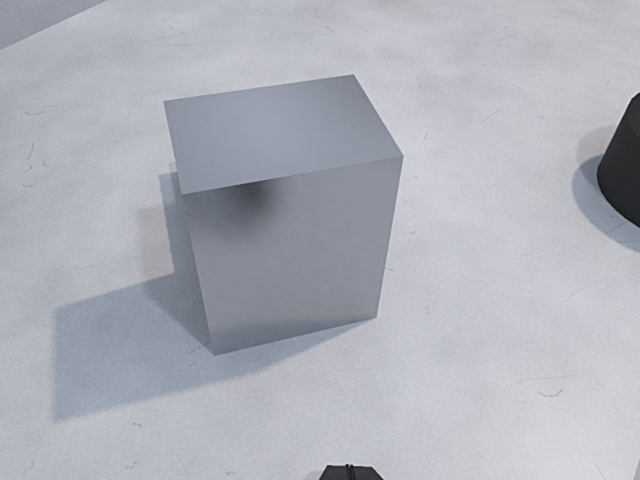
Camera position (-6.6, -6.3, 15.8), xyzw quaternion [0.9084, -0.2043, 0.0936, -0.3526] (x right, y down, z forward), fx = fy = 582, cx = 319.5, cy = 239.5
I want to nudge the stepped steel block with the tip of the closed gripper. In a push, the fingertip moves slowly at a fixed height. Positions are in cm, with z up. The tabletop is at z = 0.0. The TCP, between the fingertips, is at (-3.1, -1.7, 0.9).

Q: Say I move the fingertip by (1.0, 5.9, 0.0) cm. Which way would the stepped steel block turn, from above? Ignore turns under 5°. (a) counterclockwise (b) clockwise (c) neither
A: c

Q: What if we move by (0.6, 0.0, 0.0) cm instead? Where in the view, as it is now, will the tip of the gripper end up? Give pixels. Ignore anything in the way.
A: (371, 464)
